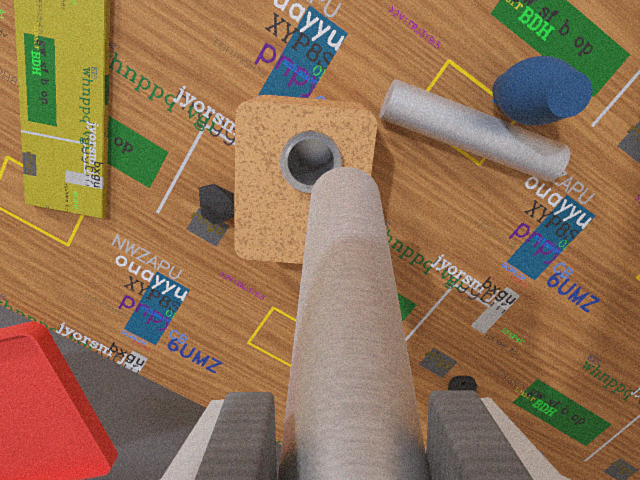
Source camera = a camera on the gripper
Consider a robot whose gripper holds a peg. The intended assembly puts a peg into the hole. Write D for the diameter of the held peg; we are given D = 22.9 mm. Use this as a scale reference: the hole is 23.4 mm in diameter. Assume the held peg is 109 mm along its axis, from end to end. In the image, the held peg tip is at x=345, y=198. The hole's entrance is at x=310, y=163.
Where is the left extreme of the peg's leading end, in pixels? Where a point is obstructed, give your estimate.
x=310, y=198
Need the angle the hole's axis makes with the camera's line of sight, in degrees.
12
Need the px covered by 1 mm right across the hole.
2.0
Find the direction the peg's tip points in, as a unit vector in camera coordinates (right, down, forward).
[0.04, -0.54, 0.84]
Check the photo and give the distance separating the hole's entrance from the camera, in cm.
21.8 cm
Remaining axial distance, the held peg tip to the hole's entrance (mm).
Hard to tell from nearly end-on: probably 67 to 89 mm. A look from the side would settle it.
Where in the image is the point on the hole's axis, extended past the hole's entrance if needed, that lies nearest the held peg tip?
x=303, y=207
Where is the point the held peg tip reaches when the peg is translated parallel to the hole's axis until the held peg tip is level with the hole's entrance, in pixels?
x=339, y=156
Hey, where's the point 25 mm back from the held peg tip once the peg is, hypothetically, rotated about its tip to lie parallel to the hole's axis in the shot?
x=348, y=223
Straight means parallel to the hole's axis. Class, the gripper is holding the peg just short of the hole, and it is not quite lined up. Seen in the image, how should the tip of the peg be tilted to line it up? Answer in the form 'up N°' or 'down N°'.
down 11°
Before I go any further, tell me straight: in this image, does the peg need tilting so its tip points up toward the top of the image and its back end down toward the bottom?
No
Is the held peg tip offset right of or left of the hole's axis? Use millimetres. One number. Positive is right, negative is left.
14.0
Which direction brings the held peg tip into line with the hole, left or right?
Left
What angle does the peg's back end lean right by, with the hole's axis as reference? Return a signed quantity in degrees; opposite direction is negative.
-1
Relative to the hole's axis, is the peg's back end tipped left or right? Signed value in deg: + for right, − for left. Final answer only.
-1
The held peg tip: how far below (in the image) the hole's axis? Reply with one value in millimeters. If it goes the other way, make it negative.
-3.1
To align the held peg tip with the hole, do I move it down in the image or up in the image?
Down
